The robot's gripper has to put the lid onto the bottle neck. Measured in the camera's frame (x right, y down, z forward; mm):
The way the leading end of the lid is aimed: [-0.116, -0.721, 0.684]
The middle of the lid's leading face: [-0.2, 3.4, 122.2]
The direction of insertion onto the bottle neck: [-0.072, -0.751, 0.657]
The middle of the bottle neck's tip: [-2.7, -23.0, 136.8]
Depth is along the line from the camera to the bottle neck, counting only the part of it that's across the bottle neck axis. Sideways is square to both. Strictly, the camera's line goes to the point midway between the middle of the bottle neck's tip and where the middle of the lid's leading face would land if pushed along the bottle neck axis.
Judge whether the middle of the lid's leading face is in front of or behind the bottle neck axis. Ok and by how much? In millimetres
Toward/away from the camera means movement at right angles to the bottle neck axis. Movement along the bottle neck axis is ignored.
behind, 6.4 mm

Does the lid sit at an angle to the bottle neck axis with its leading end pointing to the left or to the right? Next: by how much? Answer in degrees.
left, 3°

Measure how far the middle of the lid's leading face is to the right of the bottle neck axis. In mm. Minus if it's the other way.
0.1

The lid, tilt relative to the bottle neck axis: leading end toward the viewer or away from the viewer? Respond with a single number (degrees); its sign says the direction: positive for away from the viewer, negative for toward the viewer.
2
